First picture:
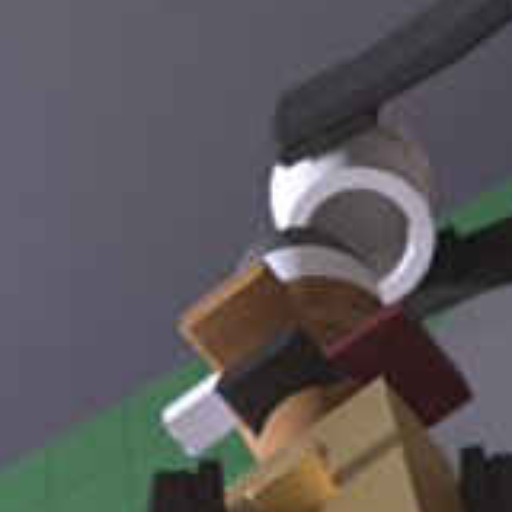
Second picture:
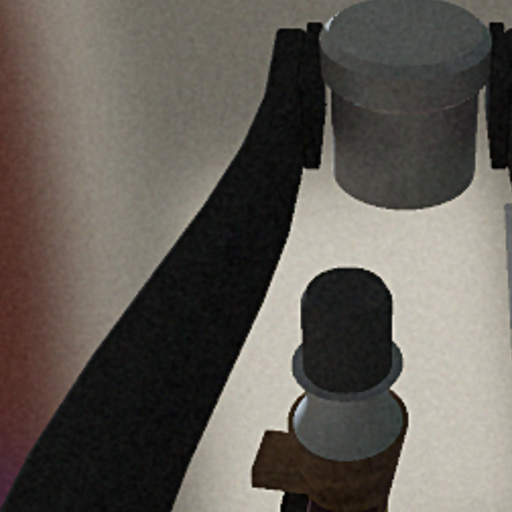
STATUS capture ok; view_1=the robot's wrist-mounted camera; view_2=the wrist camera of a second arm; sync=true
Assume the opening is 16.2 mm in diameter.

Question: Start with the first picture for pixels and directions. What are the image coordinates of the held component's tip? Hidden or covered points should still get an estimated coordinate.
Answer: (297, 278)
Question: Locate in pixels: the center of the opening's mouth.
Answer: (358, 240)
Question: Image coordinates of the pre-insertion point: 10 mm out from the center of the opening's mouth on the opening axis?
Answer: (360, 266)
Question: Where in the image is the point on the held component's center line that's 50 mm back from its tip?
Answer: (328, 450)
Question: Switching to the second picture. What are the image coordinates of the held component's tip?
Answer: (346, 290)
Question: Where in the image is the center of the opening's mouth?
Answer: (403, 167)
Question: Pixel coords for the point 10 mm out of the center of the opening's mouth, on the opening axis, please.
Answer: (402, 219)
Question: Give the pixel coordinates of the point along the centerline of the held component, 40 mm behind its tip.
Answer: (348, 468)
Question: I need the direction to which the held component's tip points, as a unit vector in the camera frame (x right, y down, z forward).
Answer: [0.01, -0.92, -0.39]
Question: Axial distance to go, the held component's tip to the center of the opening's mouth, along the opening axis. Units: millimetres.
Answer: 28.9 mm
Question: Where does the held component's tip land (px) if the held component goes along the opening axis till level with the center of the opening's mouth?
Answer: (344, 148)
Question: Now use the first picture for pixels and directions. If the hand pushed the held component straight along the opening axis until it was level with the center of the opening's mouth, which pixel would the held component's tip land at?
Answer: (296, 202)
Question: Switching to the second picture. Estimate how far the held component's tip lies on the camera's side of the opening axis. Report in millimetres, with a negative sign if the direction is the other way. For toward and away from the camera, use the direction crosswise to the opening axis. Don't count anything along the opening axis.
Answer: -5.3
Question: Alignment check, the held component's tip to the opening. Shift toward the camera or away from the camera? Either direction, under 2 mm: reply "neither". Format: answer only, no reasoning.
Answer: Toward
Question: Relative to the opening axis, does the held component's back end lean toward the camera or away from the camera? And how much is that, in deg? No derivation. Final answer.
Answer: Toward, 4°
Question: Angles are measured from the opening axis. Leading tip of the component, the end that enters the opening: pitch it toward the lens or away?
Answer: Toward the lens
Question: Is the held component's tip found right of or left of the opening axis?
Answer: Left
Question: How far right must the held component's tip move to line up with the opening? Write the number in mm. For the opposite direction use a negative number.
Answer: 9.3
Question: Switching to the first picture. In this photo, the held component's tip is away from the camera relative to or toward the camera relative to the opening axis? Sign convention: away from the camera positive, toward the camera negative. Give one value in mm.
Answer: -6.3
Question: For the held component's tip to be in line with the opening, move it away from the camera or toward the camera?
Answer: Away
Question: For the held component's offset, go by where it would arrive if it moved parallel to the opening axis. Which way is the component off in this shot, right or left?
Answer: It's off to the left.
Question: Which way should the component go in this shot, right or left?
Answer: It should go right.
